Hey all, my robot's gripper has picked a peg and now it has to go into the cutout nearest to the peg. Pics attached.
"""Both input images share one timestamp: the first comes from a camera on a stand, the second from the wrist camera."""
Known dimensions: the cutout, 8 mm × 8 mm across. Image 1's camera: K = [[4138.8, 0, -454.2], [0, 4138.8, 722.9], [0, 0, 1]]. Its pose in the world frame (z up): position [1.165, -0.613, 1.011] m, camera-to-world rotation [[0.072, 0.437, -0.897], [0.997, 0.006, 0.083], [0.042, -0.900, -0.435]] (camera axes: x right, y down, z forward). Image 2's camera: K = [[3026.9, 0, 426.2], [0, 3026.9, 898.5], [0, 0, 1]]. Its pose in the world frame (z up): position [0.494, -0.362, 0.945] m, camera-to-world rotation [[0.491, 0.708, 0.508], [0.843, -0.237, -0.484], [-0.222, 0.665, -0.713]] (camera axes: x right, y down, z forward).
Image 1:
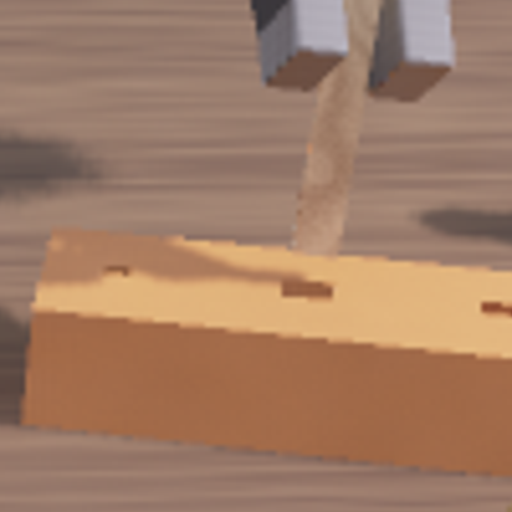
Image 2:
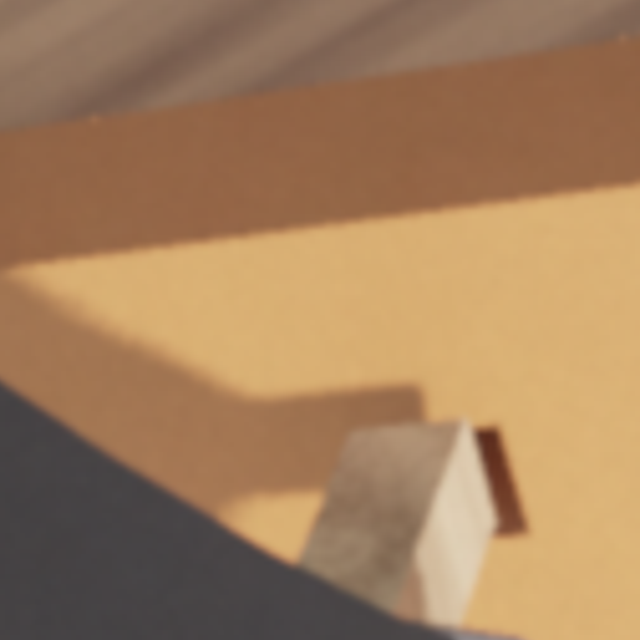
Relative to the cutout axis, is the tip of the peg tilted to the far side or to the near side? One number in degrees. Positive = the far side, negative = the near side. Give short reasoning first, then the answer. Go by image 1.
If it were straight, the peg would be seen about 72° from end-on
It's seen about 74° from end-on
Its tail end leans 74 - 72 = 2° to the far side, so its tip points to the near side
Answer: -2

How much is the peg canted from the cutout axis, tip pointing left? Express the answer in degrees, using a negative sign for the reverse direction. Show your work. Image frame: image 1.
Tip at (315, 249)
30 mm back along its center line: (346, 60)
If it were straight, that would be at (339, 62)
The difference has a component of 6.8 px right
At about 6.68 px/mm, that's 6.8 / 6.68 = 1.0 mm
Its tail end leans asin(1.0 / 30) = 2° that way, so its tip points left
Answer: +2

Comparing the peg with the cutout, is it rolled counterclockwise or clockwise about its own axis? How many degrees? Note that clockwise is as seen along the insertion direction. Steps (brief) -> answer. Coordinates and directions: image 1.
Across its tip, its midline runs from (292, 246) to (338, 252)
Matched to the cutout, that would run from (292, 246) to (338, 252)
So it's rolled about 0°
Answer: 0°

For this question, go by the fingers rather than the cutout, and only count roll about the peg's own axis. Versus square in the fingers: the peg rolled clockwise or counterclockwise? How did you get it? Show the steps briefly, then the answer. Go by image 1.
Across its tip, its midline runs from (292, 246) to (338, 252)
Square in the fingers, that would run from (294, 249) to (336, 249)
So it's rolled about 25° clockwise
Answer: clockwise

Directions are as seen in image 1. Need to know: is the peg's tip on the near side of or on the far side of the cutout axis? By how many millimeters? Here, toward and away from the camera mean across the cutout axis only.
4.2 mm to the far side

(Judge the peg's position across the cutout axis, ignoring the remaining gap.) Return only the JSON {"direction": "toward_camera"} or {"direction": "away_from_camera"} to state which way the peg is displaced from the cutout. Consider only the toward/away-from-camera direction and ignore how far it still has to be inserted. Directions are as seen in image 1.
{"direction": "away_from_camera"}
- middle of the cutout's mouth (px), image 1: (307, 289)
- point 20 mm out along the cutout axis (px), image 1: (323, 165)
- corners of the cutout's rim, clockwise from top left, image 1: (282, 278), (334, 283), (333, 300), (280, 295)
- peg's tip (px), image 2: (423, 476)
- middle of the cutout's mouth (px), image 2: (452, 486)
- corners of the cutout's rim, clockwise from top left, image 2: (372, 437), (499, 424), (531, 535), (407, 547)
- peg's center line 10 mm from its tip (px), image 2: (387, 570)
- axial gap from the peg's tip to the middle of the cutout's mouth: 5.2 mm
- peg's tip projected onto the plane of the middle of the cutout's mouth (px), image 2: (442, 427)
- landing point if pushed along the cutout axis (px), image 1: (311, 281)

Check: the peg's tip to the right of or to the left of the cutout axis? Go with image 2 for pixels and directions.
left

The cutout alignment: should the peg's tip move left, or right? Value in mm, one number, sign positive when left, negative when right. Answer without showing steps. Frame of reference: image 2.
-1.9

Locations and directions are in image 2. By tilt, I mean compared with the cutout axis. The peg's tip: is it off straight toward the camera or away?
Away, by 3°.
